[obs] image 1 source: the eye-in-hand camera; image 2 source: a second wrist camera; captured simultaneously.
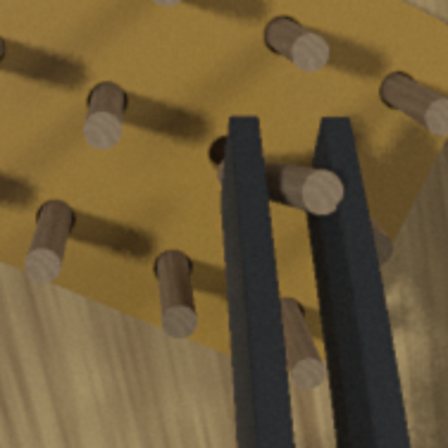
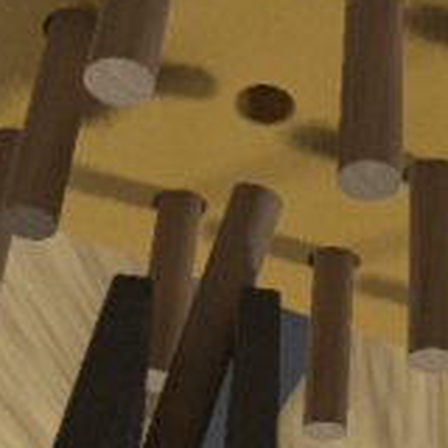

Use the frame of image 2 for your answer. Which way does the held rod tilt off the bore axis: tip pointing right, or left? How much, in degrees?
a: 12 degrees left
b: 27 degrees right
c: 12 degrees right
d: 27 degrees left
c
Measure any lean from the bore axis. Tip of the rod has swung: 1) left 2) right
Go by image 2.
2
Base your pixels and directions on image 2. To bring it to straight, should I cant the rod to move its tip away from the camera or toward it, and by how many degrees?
Tip away from the camera, 10°
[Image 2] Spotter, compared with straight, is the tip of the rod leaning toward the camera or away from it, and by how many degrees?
Toward the camera, 10°
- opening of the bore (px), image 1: (227, 154)
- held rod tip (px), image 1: (233, 173)
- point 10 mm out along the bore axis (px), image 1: (233, 167)
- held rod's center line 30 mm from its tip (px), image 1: (301, 188)
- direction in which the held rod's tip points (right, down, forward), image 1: [-0.21, -0.08, 0.97]
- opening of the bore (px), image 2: (264, 106)
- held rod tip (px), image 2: (257, 196)
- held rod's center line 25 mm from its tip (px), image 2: (184, 410)
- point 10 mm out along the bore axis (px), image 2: (257, 174)
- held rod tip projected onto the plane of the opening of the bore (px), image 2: (267, 104)
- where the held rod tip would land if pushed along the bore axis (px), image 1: (226, 155)
